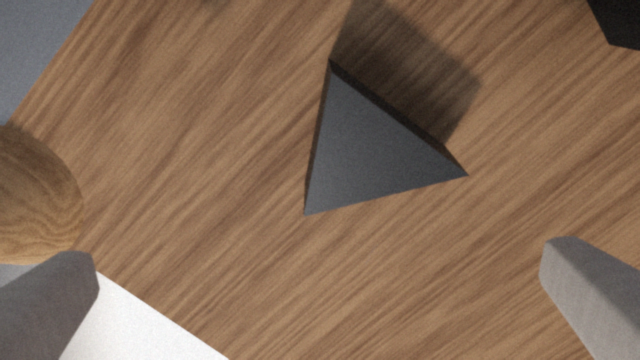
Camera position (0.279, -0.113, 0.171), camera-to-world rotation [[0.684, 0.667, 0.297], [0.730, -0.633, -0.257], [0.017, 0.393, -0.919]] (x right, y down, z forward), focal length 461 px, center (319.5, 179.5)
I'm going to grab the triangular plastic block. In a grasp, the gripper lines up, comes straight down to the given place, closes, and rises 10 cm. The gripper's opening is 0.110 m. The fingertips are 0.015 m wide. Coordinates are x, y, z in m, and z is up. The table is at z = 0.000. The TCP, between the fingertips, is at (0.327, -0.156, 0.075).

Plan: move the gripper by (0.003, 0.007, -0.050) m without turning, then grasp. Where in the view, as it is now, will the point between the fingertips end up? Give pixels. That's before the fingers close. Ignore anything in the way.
(338, 179)

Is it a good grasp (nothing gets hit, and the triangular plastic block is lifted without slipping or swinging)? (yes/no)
yes
